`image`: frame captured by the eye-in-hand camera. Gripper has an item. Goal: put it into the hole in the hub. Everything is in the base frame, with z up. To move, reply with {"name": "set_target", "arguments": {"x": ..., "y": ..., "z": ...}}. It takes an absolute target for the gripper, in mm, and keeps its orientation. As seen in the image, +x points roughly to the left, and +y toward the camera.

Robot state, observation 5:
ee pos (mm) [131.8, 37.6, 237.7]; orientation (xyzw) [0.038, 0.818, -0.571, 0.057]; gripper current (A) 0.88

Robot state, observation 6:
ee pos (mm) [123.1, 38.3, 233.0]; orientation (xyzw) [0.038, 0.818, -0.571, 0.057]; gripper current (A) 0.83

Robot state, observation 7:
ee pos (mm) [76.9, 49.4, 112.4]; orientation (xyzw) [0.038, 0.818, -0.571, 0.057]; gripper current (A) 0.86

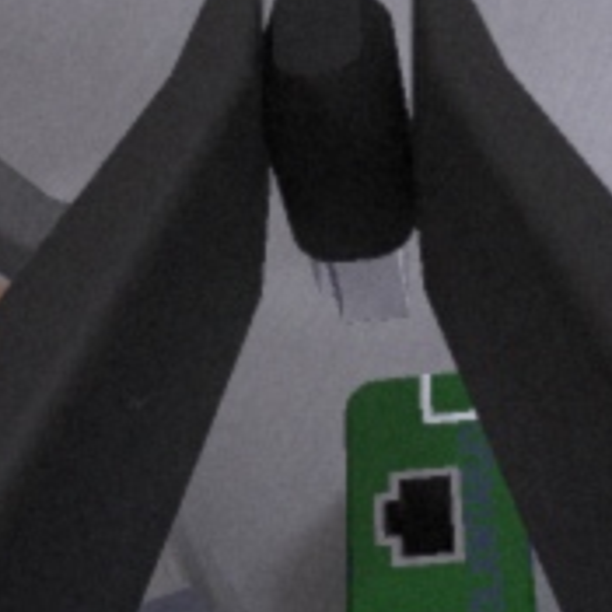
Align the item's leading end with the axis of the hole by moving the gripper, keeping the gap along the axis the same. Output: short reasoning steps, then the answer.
Now at [76.9, 49.4, 112.4]
Move by [0.7, -0.3, 0.0]
x: 76.9 + 0.7 = 77.6
y: 49.4 - 0.3 = 49.1
z: 112.4 + 0.0 = 112.4
Answer: {"name": "set_target", "arguments": {"x": 77.6, "y": 49.1, "z": 112.4}}
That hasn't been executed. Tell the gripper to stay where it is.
{"name": "set_target", "arguments": {"x": 76.9, "y": 49.4, "z": 112.4}}
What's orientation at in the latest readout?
[0.038, 0.818, -0.571, 0.057]
